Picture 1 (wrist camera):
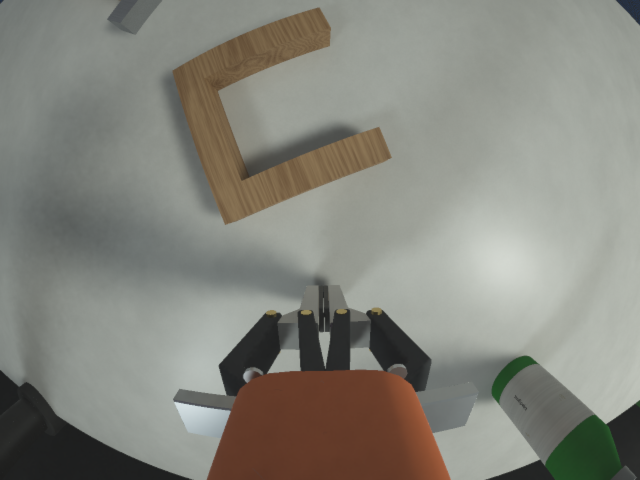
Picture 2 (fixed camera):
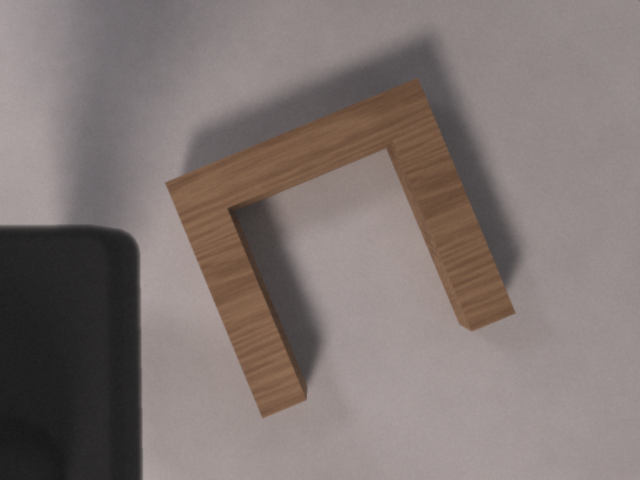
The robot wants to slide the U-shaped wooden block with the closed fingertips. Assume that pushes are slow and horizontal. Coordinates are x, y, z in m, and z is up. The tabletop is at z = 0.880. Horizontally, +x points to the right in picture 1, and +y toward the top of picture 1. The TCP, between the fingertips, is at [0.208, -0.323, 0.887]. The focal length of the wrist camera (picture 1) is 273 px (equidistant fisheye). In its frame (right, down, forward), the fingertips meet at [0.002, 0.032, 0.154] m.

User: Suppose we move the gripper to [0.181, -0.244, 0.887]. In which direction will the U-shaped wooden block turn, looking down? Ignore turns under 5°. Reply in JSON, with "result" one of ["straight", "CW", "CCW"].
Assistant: {"result": "straight"}

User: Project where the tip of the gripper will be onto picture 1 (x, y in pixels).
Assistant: [273, 155]
